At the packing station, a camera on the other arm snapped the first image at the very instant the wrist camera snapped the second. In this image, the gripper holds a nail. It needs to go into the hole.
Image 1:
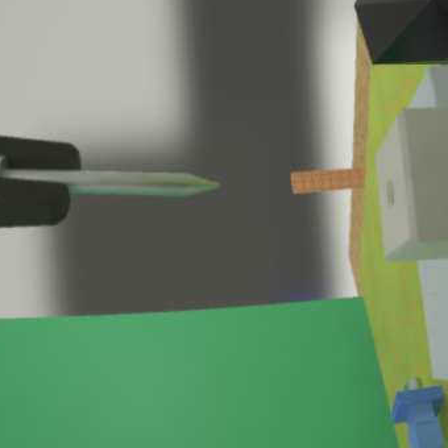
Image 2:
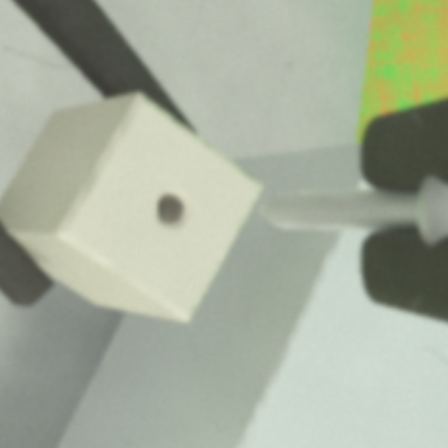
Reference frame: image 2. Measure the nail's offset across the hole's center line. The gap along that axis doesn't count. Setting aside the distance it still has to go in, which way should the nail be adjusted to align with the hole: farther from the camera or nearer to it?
Farther

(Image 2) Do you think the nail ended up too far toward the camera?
Yes

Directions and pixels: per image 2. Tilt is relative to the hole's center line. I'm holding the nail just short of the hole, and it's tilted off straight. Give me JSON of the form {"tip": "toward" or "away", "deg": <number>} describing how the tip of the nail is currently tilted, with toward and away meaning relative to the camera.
{"tip": "away", "deg": 5}

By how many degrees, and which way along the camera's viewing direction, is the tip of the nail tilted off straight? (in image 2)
5° away from the camera
